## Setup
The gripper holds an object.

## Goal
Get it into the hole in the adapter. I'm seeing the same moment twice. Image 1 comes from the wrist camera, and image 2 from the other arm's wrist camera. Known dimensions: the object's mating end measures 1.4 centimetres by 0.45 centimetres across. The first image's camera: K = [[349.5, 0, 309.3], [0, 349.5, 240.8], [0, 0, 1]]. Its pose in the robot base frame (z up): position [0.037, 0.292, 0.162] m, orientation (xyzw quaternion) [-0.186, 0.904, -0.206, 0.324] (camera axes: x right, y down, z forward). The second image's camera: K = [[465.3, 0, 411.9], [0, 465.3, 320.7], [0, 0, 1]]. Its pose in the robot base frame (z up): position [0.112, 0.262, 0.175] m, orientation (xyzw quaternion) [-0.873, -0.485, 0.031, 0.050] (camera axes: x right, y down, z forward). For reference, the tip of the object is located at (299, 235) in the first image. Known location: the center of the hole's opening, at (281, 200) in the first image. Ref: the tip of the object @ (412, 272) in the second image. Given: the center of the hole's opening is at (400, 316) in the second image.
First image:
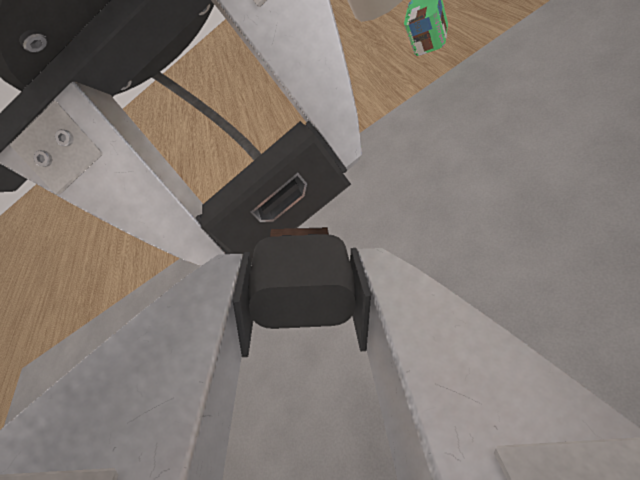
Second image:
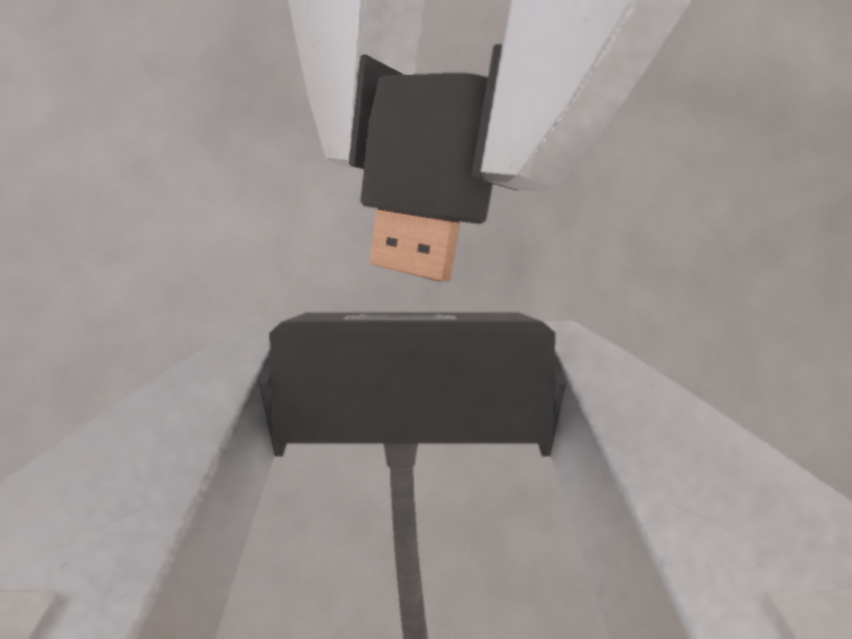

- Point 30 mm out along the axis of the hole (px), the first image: (309, 266)
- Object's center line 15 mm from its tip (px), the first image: (301, 269)
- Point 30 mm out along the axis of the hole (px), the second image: (399, 98)
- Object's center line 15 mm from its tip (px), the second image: (426, 174)
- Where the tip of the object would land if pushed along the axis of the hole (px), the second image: (412, 312)
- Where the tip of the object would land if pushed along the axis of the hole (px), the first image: (294, 224)
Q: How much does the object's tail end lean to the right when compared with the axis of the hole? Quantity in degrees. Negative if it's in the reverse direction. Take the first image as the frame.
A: -10
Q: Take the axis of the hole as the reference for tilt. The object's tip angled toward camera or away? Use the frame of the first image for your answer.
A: away
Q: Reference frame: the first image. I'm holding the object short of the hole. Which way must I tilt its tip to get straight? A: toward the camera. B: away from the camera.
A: A
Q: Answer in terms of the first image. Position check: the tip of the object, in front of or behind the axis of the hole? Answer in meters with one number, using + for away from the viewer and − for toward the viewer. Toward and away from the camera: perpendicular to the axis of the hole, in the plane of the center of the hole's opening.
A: 0.0078
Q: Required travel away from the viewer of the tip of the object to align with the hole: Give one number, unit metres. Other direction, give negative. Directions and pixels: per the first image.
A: -0.0078
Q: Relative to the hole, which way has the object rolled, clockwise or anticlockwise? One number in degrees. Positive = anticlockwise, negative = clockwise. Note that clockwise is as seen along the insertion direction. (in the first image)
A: -36
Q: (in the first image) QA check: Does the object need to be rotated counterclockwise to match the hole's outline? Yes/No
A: Yes
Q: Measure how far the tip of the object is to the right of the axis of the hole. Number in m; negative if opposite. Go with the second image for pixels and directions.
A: 0.0018
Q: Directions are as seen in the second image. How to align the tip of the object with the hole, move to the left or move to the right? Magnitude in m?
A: Left, 0.0018 m
